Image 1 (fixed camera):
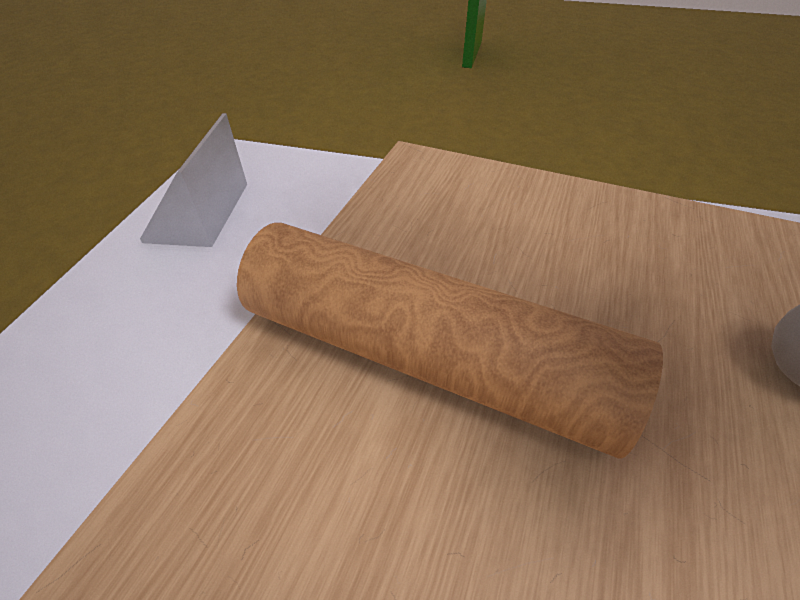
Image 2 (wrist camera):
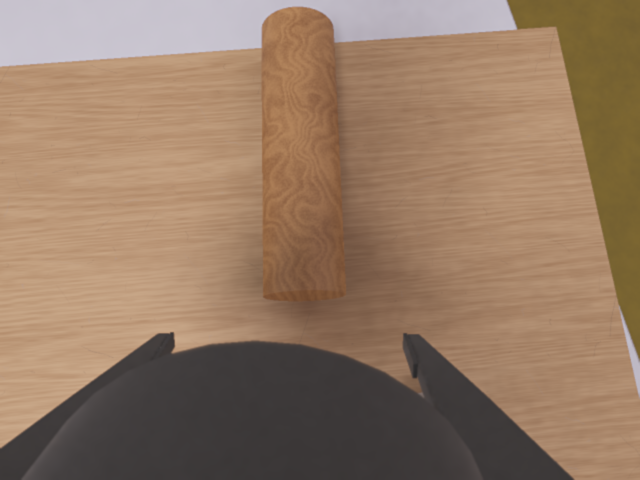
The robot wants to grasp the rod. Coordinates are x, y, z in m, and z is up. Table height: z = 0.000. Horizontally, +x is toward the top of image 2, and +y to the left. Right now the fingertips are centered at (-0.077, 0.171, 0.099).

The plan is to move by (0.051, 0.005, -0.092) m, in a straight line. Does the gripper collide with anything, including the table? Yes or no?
No
